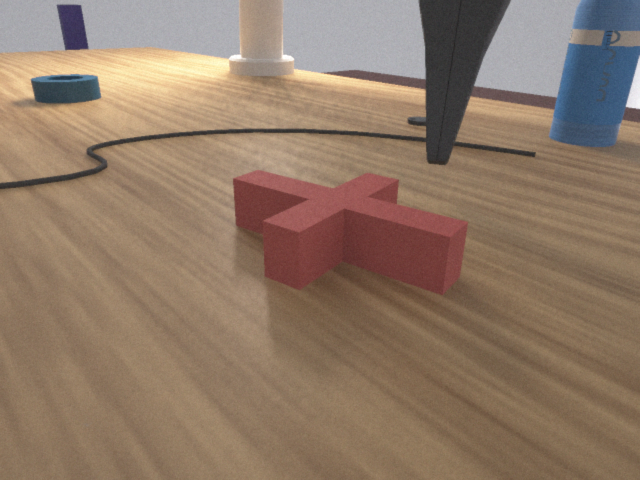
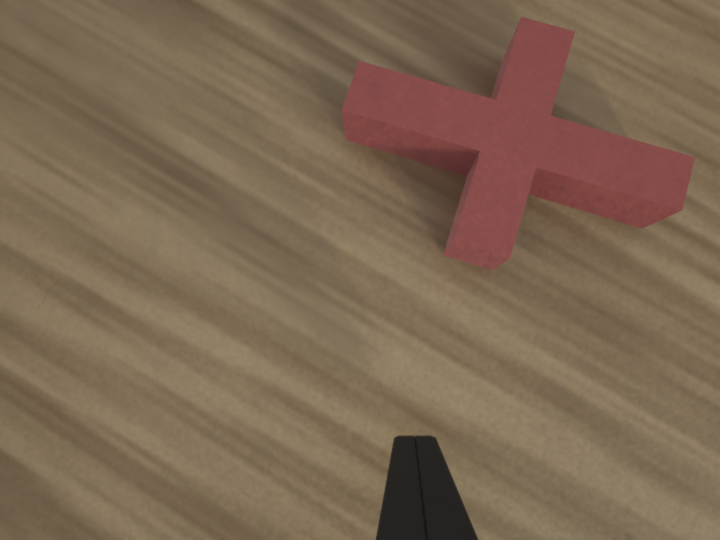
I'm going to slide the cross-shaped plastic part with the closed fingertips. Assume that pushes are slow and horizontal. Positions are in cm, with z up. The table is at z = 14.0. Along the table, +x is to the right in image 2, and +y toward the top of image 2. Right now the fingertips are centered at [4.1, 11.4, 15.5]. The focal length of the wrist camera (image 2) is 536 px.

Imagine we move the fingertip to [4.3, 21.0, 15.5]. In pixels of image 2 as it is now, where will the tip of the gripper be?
[416, 95]

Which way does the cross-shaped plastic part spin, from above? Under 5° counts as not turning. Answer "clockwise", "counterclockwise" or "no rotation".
clockwise
